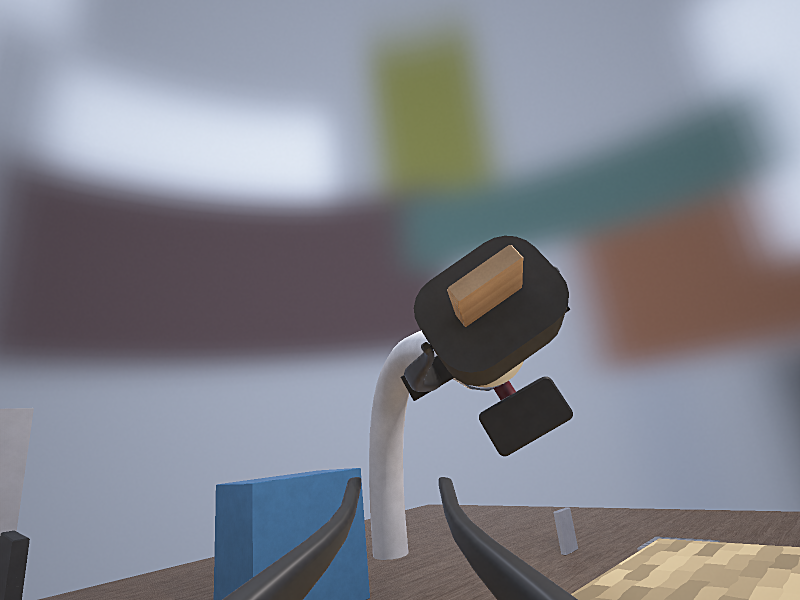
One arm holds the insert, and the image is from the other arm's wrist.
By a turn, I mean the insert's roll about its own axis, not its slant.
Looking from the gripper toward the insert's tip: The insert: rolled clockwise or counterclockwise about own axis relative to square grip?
Clockwise
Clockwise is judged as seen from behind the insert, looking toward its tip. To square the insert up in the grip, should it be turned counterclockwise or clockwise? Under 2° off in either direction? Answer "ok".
Counterclockwise
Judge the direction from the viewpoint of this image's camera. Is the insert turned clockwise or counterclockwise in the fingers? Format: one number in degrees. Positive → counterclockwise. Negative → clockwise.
5
